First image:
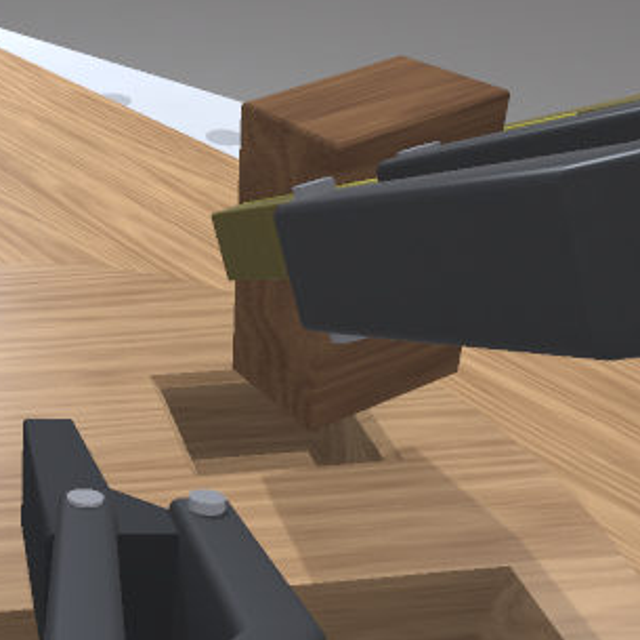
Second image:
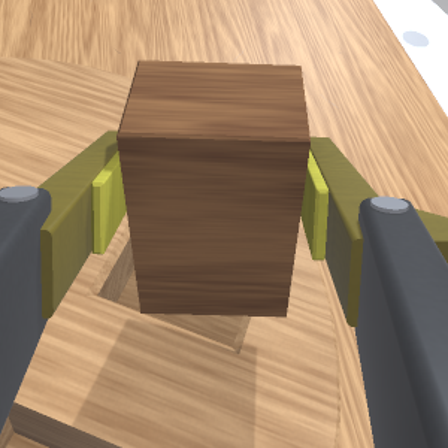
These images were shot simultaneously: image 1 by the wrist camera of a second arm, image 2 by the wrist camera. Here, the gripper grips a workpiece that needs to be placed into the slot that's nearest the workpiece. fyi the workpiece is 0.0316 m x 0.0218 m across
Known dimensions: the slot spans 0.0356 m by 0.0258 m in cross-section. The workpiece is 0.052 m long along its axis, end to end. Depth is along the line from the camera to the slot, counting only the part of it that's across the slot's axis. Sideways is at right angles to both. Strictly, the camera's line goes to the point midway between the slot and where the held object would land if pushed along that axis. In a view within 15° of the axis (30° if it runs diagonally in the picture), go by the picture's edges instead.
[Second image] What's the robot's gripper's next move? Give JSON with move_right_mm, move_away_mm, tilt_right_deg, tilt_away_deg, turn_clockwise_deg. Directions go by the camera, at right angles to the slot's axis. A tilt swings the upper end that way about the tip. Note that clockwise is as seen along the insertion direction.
{"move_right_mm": -7.8, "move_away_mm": 7.0, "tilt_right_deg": 6, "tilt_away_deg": -4, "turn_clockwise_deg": 17}
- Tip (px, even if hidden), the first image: [341, 372]
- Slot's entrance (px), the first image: [269, 415]
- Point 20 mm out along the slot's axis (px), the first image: [289, 330]
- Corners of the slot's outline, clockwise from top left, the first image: [161, 380], [330, 368], [388, 453], [200, 468]
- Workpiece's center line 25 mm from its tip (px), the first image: [354, 251]
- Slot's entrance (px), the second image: [184, 271]
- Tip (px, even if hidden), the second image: [216, 273]
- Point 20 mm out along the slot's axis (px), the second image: [189, 226]
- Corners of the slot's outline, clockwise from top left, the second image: [142, 211], [263, 254], [233, 343], [96, 291]
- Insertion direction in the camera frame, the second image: [-0.13, 0.74, 0.65]
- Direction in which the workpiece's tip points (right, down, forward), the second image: [-0.03, 0.80, 0.60]
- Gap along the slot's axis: 13 mm
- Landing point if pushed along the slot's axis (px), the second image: [210, 301]
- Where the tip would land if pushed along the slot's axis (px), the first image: [325, 428]
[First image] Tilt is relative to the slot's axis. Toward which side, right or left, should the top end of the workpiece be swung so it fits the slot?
right
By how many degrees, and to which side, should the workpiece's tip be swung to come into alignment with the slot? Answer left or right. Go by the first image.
7 degrees, left
